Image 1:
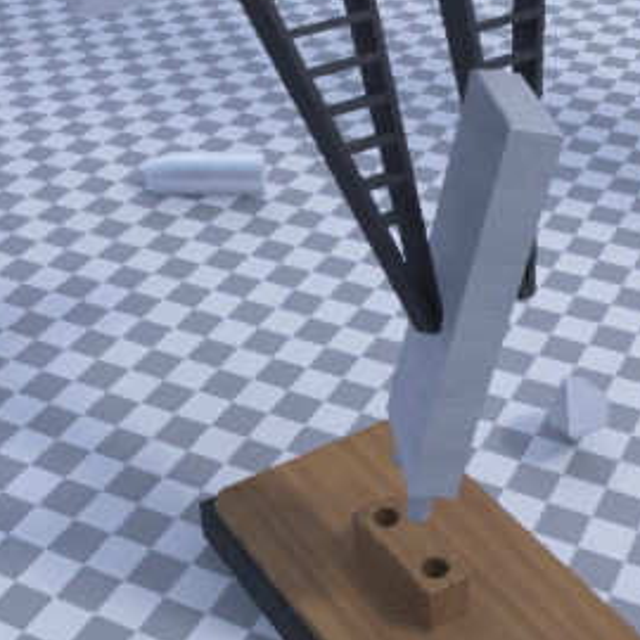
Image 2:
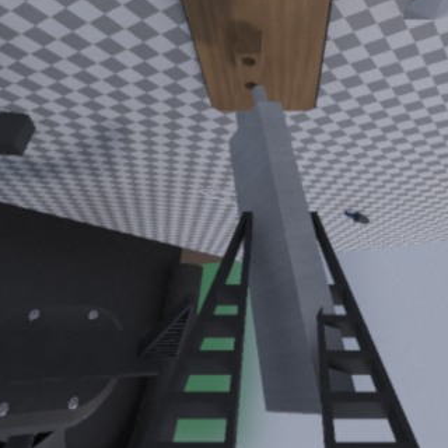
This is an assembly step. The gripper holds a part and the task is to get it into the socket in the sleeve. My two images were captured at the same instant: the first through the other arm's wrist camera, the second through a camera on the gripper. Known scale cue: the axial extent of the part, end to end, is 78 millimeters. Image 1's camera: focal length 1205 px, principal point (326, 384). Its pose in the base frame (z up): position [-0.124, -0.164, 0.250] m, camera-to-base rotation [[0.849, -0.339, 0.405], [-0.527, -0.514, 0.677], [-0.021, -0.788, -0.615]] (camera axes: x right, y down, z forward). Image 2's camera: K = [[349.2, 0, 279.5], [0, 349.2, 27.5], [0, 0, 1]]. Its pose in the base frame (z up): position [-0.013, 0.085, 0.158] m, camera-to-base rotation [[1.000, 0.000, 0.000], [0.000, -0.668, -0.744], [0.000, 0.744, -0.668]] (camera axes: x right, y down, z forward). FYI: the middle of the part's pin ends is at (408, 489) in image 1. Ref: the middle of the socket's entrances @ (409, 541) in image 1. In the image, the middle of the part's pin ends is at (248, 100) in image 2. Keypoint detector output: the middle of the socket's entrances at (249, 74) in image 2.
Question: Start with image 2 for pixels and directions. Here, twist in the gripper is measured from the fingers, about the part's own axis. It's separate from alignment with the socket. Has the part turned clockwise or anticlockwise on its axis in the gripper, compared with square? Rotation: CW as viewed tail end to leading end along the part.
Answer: Clockwise
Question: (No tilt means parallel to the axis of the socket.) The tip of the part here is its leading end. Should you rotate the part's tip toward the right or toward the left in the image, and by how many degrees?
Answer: Toward the right, 13°
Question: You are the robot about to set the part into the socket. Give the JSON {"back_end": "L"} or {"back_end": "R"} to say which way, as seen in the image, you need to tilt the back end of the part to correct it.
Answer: {"back_end": "L"}
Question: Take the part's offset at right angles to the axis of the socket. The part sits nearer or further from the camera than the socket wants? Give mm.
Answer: Nearer, 2 mm.
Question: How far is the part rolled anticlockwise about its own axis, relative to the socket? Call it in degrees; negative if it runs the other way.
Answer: -26
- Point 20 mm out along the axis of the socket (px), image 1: (411, 464)
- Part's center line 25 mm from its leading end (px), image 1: (438, 380)
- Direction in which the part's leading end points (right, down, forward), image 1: [-0.18, 0.83, 0.52]
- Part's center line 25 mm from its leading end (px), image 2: (262, 168)
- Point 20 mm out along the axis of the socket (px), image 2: (246, 122)
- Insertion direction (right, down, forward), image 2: [0.00, -0.74, 0.67]
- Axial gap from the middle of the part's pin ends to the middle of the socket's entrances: 12 mm
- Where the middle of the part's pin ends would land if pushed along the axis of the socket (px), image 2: (250, 72)
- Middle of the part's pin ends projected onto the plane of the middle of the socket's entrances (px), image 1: (407, 534)
